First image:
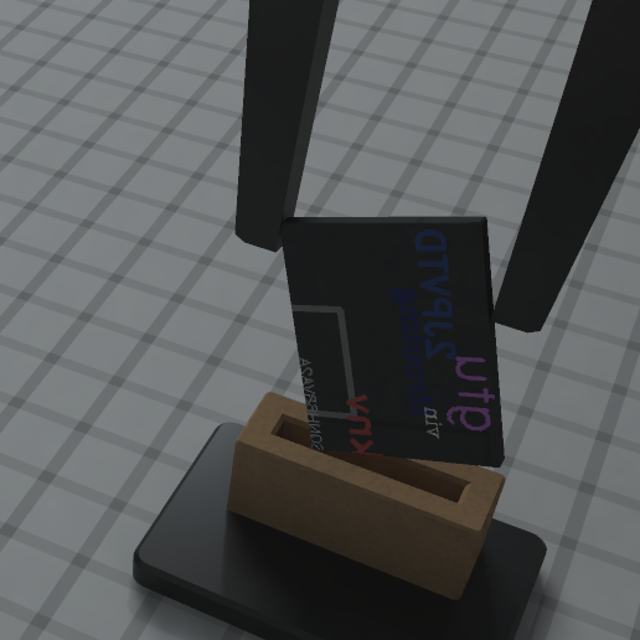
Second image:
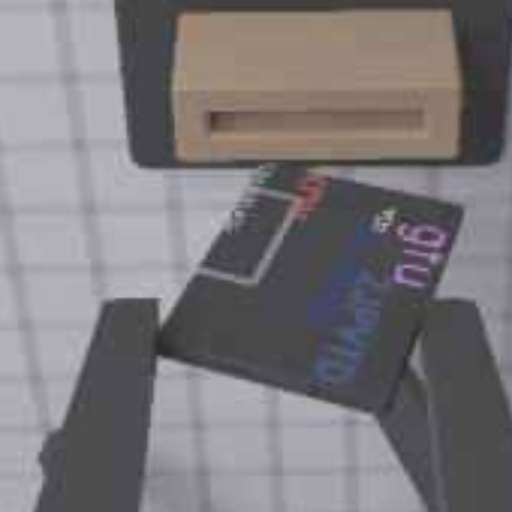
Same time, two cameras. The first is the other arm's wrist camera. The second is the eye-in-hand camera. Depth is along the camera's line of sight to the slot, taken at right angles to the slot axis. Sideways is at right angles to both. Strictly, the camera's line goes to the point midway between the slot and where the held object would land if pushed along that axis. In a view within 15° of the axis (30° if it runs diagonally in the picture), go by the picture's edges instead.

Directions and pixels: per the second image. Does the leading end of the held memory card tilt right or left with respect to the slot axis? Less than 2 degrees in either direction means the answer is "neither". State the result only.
Right
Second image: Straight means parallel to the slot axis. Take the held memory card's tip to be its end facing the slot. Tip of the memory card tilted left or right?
Right
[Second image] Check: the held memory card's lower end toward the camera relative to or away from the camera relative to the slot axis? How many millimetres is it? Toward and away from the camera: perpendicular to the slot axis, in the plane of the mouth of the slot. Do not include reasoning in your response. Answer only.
Away, 4 mm
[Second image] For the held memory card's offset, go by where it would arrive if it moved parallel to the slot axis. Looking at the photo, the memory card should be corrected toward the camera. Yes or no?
Yes
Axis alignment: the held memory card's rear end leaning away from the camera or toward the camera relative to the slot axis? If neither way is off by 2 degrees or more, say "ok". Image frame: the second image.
Toward
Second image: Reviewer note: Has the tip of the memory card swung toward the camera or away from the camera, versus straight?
The tip has swung 9.6° away from the camera.
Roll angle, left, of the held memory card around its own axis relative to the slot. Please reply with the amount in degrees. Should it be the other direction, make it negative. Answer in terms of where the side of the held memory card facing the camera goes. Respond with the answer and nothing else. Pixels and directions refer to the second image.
-0.5
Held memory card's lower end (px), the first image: (405, 454)
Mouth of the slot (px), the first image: (368, 457)
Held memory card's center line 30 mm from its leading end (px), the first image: (380, 235)
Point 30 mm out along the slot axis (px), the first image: (410, 282)
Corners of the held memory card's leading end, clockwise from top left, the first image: (318, 441), (504, 459), (500, 468), (312, 449)
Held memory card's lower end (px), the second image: (361, 189)
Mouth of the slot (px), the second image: (317, 124)
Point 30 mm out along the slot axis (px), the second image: (321, 330)
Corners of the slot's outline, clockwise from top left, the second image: (209, 115), (425, 113), (424, 134), (211, 136)
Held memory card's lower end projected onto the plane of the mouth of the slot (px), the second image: (359, 148)
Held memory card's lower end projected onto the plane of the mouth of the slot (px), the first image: (395, 489)
